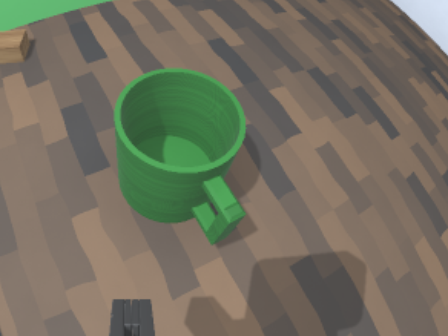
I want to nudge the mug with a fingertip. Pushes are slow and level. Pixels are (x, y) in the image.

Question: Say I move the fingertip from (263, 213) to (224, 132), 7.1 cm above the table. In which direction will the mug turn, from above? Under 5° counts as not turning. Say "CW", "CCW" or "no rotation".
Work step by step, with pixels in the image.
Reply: In the image, it goes mostly up.
The center of mass is at (177, 160). Projected to the push's height, it's at (185, 128).
The push's line passes right of the center of mass.
Pushing up, right of the center of mass, turns it counterclockwise.
Answer: CCW
